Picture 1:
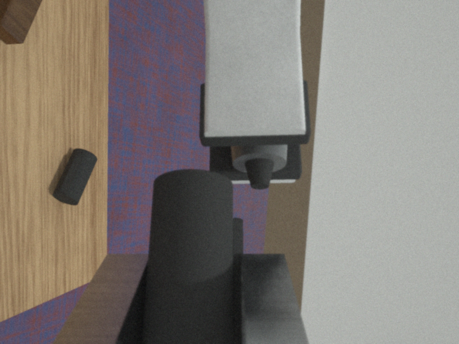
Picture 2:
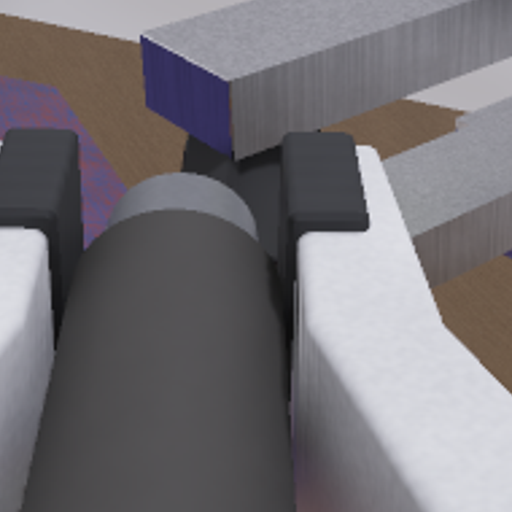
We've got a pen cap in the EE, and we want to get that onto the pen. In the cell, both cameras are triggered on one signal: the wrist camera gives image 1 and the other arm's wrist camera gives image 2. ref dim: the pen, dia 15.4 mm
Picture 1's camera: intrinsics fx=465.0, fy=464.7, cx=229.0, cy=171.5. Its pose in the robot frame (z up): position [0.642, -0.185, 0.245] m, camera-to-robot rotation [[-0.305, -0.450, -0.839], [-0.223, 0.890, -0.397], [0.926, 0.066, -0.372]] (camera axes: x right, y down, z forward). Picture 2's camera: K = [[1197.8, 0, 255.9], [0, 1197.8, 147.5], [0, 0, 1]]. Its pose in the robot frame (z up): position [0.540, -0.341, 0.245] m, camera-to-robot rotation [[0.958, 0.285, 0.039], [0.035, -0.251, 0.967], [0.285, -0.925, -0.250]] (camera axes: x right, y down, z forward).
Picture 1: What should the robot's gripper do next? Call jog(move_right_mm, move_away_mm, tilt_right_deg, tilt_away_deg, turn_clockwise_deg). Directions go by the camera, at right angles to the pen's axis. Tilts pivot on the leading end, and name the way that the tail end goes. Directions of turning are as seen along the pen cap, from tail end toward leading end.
jog(16.4, 5.5, 0, 2, 0)
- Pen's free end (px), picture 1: (259, 186)
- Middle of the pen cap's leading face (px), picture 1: (193, 184)
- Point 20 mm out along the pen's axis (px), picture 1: (262, 265)
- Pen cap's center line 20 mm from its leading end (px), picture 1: (190, 267)
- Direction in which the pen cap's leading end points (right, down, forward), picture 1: [0.00, -0.92, 0.40]
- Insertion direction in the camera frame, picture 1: [0.00, -0.93, 0.37]
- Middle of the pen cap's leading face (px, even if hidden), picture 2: (248, 332)
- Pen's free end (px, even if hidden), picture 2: (184, 205)
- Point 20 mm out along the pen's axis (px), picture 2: (191, 114)
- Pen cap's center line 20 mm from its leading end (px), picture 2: (252, 232)
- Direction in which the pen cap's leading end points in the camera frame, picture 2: [-0.02, 0.46, -0.89]
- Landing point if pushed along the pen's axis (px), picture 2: (249, 341)
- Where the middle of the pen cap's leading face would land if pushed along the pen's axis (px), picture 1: (193, 178)
